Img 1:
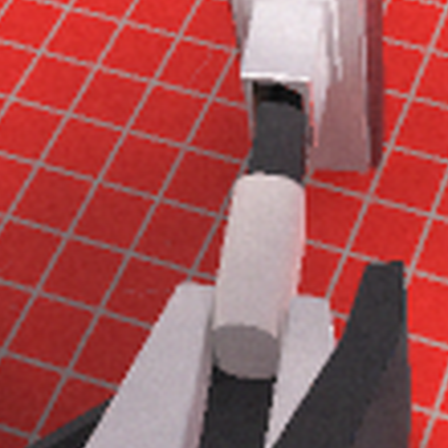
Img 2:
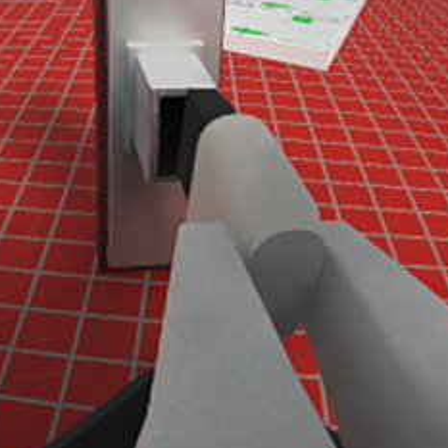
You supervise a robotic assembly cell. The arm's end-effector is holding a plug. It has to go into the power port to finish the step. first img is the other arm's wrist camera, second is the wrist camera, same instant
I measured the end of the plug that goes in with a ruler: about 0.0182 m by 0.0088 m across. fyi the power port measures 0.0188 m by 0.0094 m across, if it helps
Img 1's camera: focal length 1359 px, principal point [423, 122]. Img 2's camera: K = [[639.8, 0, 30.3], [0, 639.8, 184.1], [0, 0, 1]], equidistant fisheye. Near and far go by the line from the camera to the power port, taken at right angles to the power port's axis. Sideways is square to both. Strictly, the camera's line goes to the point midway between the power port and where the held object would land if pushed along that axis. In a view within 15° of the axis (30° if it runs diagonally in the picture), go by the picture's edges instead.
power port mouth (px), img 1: [279, 112]
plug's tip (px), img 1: [285, 130]
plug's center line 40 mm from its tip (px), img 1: [252, 320]
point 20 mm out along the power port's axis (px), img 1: [263, 198]
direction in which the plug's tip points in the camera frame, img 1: [0.08, -0.82, 0.57]
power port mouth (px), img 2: [180, 136]
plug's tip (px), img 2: [203, 130]
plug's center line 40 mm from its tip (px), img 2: [265, 263]
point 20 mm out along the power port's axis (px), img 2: [202, 188]
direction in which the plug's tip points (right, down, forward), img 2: [0.00, -0.54, 0.84]
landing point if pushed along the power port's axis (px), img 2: [194, 113]
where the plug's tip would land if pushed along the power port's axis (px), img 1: [291, 97]

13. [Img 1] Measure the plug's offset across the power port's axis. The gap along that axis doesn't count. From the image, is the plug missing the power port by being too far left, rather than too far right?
No

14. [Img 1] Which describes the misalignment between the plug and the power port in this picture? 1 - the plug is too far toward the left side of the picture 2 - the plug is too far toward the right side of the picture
2

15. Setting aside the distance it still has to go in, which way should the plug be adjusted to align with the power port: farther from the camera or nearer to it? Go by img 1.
Farther

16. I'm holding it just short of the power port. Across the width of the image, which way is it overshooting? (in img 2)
To the right.
